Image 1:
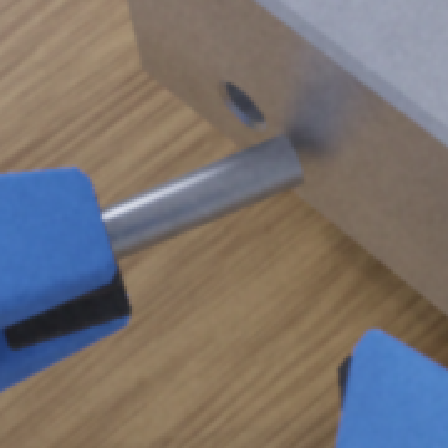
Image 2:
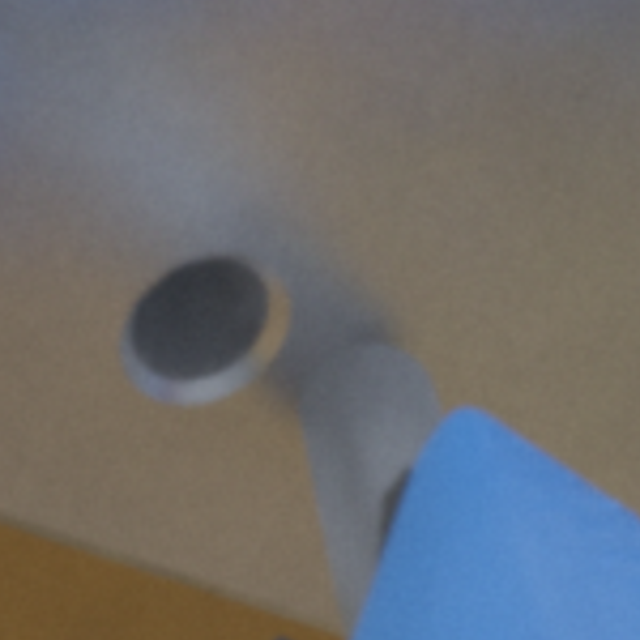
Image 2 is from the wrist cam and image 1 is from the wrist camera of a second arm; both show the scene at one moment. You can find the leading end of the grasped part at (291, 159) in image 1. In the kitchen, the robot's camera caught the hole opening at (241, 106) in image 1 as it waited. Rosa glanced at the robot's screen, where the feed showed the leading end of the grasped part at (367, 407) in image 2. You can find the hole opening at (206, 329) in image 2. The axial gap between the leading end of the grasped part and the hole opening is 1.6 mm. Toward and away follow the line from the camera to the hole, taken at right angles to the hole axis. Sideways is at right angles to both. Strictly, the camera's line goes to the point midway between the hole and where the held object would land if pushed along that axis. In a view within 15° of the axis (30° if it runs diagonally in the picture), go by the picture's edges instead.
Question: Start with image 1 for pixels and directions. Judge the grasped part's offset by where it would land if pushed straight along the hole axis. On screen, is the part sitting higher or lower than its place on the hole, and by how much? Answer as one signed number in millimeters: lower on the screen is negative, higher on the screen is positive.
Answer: -10.4 mm
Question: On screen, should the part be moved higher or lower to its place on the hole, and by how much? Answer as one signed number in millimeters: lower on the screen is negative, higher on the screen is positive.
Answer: +10.4 mm
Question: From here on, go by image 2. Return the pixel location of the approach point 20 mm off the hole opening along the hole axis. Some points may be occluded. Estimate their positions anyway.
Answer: (344, 558)
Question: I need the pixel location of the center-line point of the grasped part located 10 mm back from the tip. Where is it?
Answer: (387, 482)
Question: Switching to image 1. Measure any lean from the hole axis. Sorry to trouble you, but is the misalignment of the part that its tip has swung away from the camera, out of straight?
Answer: No
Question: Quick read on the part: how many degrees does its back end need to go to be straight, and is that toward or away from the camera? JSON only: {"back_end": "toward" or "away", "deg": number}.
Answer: {"back_end": "toward", "deg": 6}
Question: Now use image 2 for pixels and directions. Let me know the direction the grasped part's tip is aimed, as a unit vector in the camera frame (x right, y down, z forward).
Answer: [-0.14, -0.23, 0.96]
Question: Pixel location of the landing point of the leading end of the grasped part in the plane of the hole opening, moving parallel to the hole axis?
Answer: (357, 391)
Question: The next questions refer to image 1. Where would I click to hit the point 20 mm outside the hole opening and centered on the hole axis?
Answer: (143, 199)
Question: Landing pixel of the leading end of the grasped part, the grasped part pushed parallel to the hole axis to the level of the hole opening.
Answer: (299, 152)
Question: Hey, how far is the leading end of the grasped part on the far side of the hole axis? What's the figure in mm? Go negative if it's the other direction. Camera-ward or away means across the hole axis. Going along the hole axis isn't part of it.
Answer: -4.0
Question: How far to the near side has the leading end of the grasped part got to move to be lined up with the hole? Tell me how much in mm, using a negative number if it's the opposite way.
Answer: -4.0
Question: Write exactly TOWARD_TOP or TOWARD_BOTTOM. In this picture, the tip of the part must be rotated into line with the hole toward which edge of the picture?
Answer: TOWARD_TOP
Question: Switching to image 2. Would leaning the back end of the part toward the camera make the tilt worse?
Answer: Yes
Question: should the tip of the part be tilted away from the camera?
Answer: no
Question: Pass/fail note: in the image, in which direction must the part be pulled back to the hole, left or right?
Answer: Left
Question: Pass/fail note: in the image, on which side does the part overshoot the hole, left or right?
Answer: Right
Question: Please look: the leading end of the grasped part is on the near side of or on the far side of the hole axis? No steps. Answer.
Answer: far side
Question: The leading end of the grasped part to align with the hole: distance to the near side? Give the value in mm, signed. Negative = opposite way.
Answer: 9.8
